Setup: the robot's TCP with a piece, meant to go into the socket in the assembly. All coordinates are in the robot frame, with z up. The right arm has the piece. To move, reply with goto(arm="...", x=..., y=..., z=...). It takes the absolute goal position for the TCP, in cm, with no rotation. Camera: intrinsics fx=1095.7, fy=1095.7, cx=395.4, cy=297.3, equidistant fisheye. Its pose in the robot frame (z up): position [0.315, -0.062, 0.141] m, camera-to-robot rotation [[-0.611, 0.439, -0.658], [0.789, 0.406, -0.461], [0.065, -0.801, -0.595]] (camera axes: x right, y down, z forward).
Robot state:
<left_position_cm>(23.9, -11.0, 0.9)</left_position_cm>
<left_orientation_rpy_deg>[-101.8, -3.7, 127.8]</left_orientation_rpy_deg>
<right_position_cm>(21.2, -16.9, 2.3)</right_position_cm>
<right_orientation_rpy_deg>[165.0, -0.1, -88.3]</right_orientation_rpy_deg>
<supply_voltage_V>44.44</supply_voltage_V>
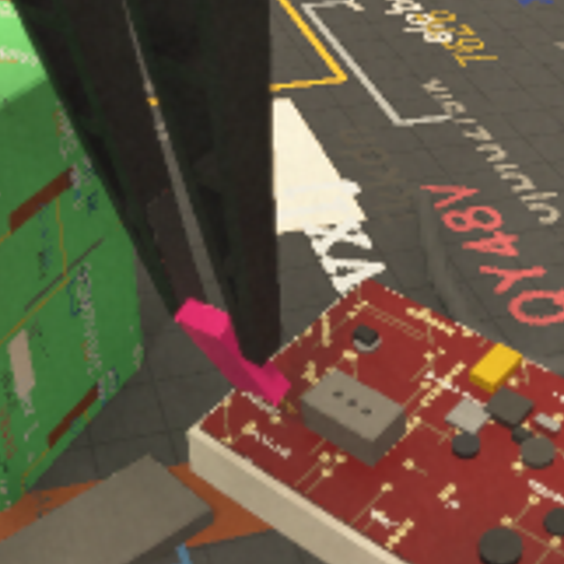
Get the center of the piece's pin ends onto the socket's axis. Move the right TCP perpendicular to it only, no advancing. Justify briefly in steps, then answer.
Now at (21.2, -16.9, 2.3)
Move by (-1.0, 0.9, 0.2)
x: 21.2 - 1.0 = 20.2
y: -16.9 + 0.9 = -16.0
z: 2.3 + 0.2 = 2.5
Answer: goto(arm="right", x=20.2, y=-16.0, z=2.5)

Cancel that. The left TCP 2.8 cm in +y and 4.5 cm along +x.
goto(arm="left", x=28.4, y=-8.2, z=0.9)
